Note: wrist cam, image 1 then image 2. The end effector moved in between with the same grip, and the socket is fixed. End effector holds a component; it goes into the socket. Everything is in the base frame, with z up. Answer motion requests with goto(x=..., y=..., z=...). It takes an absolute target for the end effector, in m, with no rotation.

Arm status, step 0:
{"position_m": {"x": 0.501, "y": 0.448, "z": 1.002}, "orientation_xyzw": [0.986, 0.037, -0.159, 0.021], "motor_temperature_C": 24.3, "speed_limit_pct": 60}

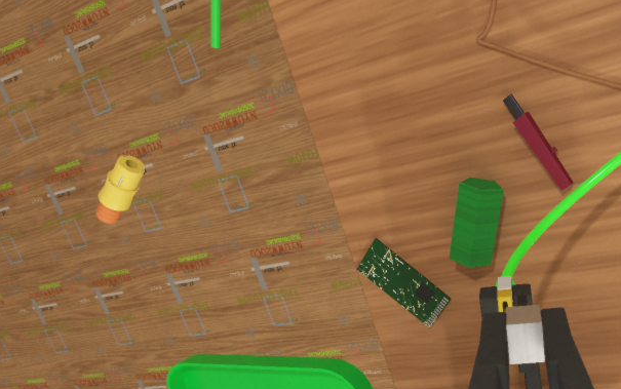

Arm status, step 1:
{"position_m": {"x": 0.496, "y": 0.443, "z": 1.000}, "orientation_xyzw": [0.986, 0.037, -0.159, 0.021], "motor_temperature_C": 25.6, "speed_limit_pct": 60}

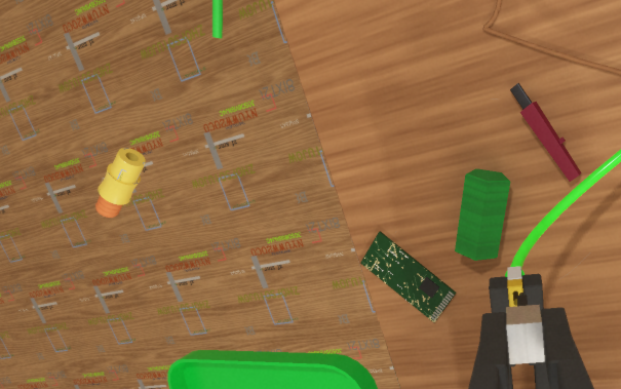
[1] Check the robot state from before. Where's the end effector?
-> {"x": 0.496, "y": 0.443, "z": 1.000}
